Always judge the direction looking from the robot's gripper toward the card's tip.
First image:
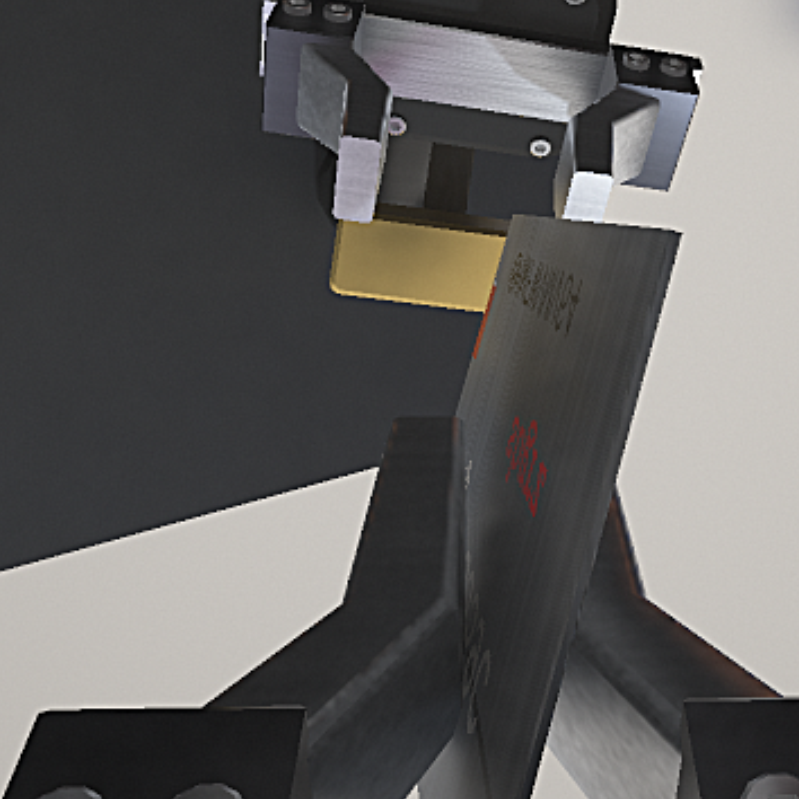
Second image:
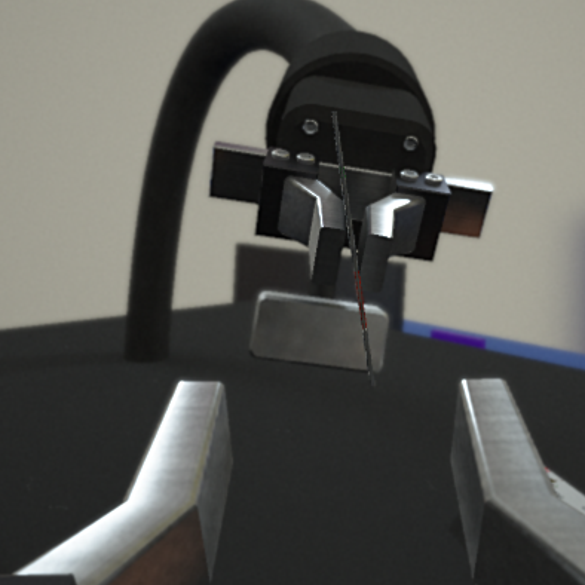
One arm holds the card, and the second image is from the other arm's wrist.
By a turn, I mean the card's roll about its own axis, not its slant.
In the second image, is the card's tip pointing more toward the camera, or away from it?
Toward

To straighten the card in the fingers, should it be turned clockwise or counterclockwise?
Counterclockwise
